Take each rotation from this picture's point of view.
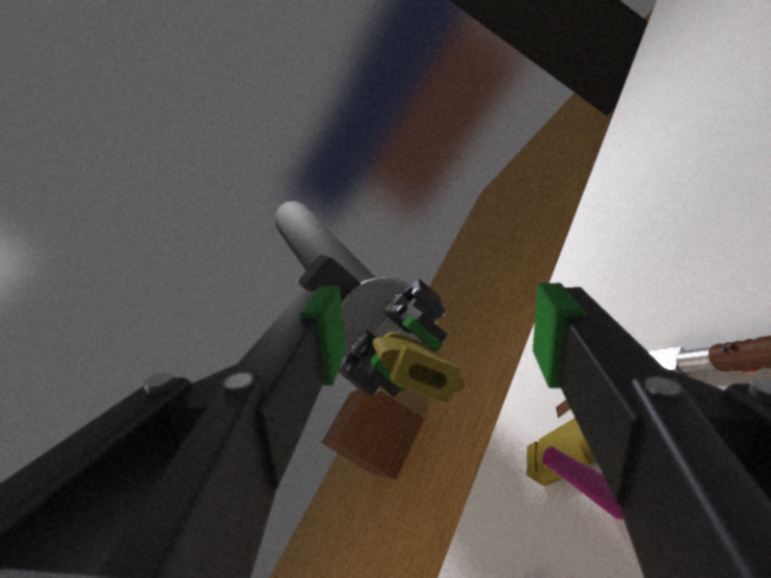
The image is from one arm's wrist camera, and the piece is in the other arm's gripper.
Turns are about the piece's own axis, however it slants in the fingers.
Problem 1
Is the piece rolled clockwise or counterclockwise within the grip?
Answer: counterclockwise
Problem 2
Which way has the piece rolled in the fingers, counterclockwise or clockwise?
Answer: counterclockwise
